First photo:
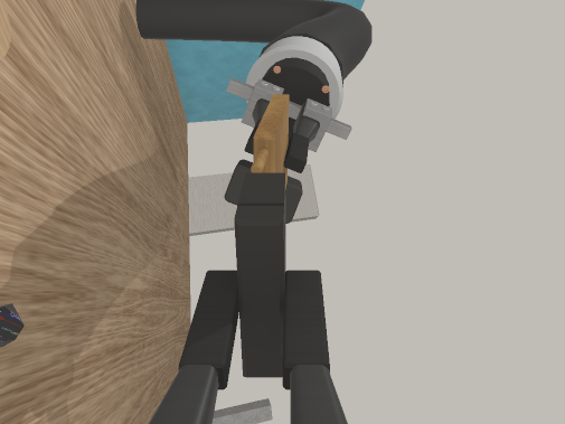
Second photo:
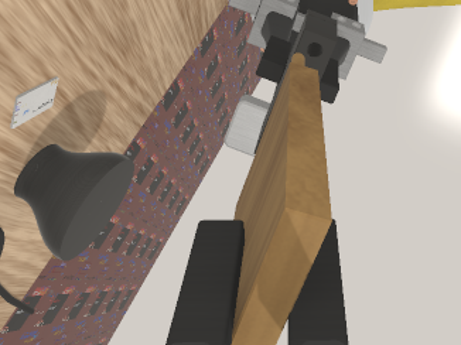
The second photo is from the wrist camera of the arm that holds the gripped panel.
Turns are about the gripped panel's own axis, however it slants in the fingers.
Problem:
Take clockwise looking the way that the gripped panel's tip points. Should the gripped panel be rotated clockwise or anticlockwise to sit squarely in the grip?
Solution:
anticlockwise
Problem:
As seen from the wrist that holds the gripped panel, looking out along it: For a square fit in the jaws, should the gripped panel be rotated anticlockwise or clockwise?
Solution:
anticlockwise
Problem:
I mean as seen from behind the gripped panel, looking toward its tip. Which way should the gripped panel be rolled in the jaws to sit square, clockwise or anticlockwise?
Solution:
anticlockwise
